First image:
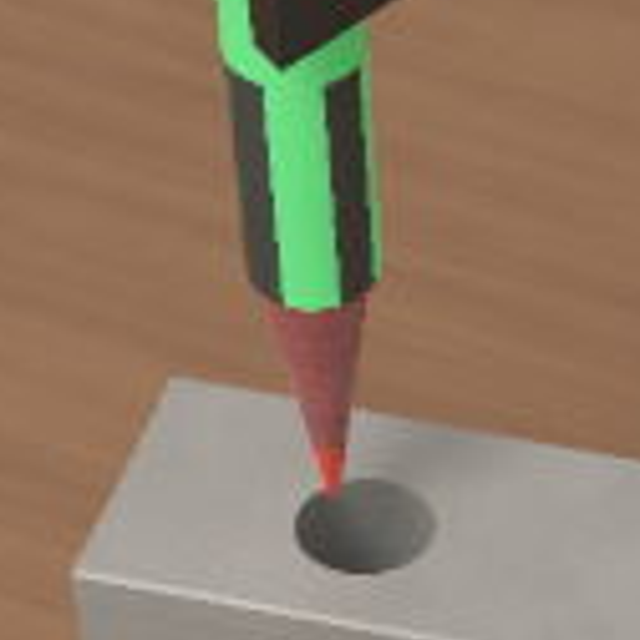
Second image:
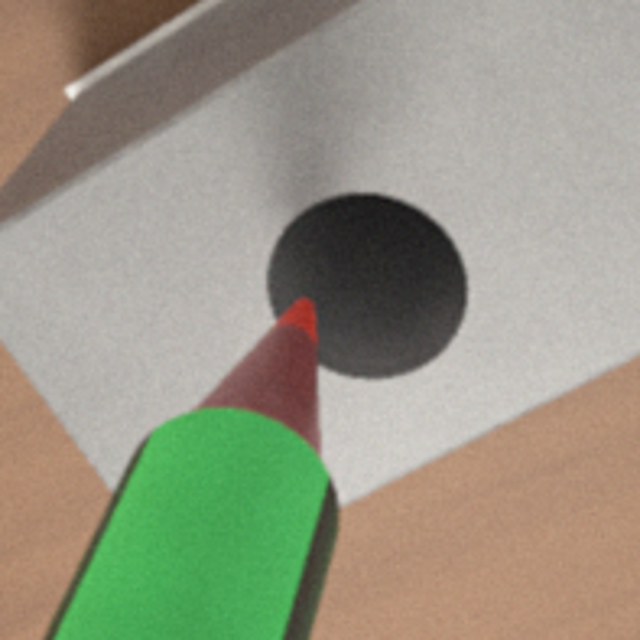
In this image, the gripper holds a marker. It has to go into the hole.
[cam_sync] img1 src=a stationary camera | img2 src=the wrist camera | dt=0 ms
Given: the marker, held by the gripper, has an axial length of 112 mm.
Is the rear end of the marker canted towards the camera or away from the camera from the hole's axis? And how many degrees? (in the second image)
0 degrees
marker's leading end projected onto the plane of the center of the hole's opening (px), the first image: (334, 509)
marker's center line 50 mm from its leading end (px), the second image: (189, 617)
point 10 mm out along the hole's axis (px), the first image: (360, 466)
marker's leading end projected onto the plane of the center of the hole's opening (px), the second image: (309, 293)
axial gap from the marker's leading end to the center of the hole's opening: 3.1 mm
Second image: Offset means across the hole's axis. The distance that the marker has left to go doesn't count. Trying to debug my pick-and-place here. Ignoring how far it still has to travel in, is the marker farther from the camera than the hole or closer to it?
Farther
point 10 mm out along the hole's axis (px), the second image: (351, 335)
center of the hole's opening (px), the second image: (366, 287)
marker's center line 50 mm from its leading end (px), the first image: (305, 167)
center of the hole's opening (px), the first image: (365, 526)
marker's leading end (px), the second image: (304, 307)
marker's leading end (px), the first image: (333, 490)
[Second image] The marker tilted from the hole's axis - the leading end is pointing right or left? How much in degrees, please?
0 degrees
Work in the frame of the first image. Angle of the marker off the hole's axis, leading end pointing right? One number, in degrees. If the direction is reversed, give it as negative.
0
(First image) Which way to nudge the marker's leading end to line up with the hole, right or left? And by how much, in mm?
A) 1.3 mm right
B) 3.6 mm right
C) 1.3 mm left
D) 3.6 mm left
B
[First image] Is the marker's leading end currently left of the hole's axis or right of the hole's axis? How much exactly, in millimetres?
left, 3.6 mm
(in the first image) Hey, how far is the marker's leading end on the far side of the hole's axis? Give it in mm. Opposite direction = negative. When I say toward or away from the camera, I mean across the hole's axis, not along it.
3.5
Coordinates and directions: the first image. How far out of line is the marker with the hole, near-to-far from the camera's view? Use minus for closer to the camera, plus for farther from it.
+3.5 mm
